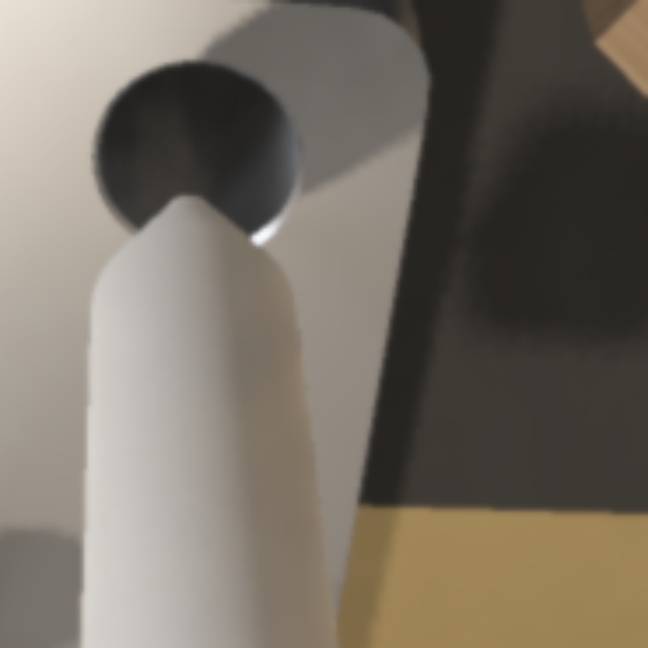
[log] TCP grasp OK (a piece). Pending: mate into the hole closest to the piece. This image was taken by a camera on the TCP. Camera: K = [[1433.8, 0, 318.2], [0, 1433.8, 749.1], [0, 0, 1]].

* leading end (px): [189, 217]
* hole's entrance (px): [199, 165]
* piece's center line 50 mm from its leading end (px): [208, 614]
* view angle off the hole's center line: 30°

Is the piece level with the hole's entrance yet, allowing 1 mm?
no
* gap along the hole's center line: 8.6 mm
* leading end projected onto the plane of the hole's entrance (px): [188, 166]

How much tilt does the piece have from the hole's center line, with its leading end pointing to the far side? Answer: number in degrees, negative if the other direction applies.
+1

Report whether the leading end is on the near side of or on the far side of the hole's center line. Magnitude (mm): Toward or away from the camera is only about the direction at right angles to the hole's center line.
far side, 0.1 mm
